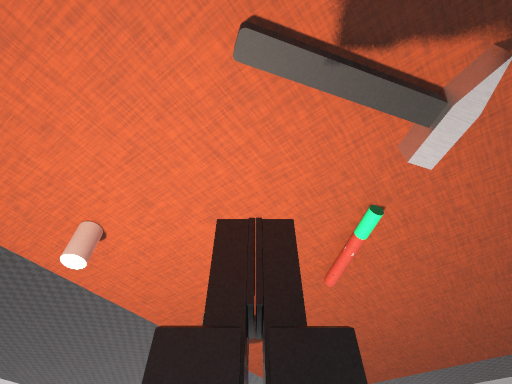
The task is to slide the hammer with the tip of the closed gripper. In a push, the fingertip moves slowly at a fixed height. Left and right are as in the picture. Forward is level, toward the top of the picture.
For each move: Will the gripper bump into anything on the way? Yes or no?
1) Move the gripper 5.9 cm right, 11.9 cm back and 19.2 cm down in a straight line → Yes
